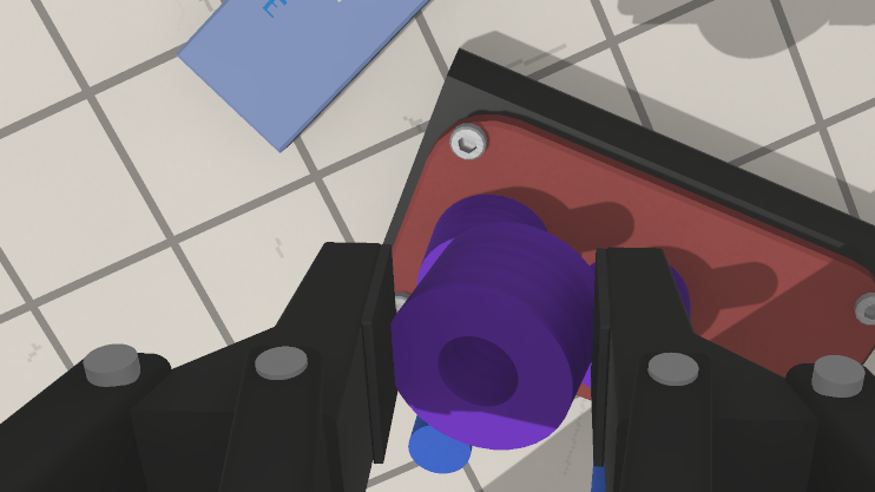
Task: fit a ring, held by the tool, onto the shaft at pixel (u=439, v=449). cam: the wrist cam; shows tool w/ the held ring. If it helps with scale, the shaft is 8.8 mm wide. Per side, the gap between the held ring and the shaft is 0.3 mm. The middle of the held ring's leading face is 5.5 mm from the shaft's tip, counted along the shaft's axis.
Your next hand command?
Swing the ring's rear end 11.3° right and 3.3° closer to the camera, pivoting on its leading end. Shift the ring 5.7 mm left and 30.9 mm farther from the camera. Then push it straight on.

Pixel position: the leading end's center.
[519, 301]

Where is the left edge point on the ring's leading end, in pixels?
[436, 270]

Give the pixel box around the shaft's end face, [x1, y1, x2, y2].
[408, 424, 470, 473]

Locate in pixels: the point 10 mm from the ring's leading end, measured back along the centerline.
[492, 346]

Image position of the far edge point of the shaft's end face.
[434, 472]

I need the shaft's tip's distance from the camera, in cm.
16.3 cm

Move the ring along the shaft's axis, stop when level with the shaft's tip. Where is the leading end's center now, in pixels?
[524, 277]
